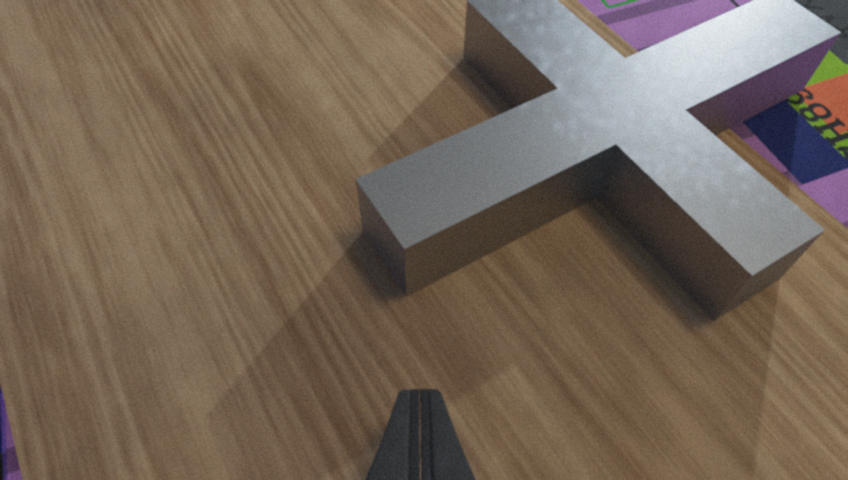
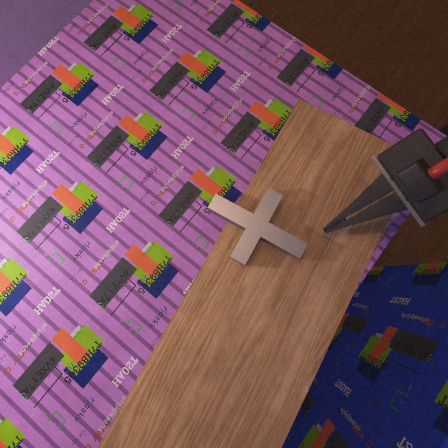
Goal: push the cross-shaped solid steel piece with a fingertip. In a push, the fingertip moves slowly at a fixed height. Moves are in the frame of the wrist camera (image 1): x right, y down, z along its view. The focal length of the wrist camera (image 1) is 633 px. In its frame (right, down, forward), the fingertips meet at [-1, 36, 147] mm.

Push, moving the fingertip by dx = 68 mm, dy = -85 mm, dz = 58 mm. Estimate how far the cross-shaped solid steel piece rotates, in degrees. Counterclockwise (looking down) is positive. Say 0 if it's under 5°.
0

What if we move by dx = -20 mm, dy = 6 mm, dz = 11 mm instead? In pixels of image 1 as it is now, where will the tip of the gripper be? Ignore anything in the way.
[339, 408]
